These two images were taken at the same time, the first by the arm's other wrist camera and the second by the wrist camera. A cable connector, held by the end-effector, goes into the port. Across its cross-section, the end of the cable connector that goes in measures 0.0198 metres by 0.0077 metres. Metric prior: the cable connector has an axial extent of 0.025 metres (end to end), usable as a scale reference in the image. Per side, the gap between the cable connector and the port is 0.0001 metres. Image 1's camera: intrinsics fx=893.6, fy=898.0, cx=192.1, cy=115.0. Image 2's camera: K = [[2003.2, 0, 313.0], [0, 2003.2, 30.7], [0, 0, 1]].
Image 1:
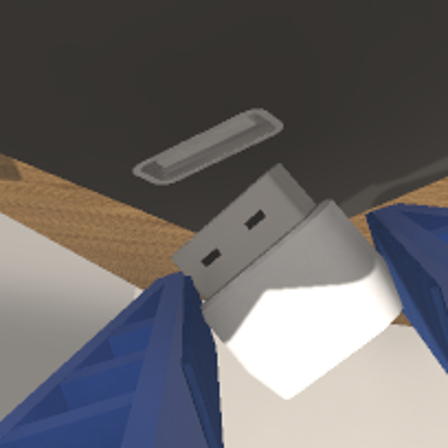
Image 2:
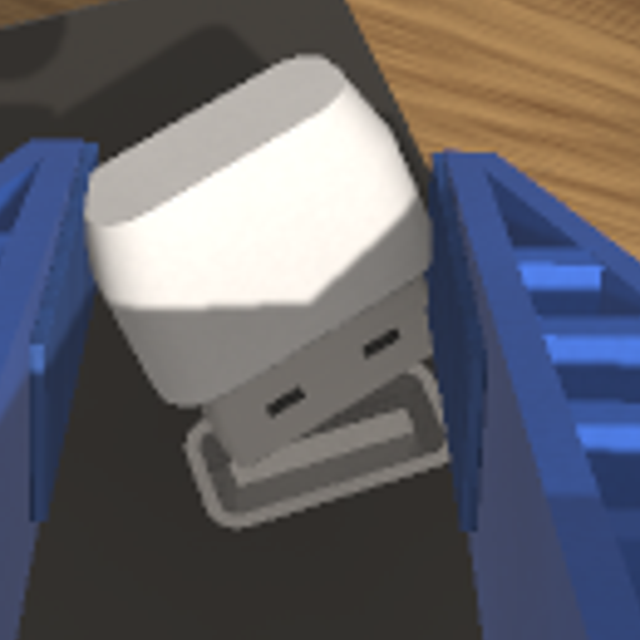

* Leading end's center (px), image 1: [224, 210]
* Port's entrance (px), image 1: [207, 148]
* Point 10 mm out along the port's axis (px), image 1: [224, 211]
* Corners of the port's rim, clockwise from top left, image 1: [136, 169], [254, 111], [279, 128], [165, 182]
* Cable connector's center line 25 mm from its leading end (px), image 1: [343, 349]
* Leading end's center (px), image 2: [331, 384]
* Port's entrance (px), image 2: [323, 442]
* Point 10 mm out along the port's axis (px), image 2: [331, 382]
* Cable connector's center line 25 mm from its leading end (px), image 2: [210, 138]
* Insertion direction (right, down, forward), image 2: [-0.06, 0.63, 0.77]
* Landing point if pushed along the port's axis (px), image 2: [323, 442]
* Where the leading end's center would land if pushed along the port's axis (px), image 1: [207, 148]

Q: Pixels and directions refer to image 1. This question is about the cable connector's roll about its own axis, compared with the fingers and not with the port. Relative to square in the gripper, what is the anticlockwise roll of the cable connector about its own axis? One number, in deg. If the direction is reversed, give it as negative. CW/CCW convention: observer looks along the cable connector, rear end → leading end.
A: +24

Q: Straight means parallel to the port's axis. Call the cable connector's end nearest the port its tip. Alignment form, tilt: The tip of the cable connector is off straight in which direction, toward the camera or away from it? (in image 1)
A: The tip is off straight by 20° toward the camera.

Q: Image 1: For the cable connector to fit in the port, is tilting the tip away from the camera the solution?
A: Yes

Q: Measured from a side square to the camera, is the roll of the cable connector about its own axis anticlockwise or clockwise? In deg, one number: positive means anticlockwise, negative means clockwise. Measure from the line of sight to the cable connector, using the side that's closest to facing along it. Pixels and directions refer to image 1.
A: +25

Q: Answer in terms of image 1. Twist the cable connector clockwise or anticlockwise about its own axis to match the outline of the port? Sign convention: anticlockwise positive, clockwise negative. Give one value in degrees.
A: -7

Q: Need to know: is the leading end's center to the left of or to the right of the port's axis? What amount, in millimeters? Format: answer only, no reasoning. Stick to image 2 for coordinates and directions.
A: 0.0 mm
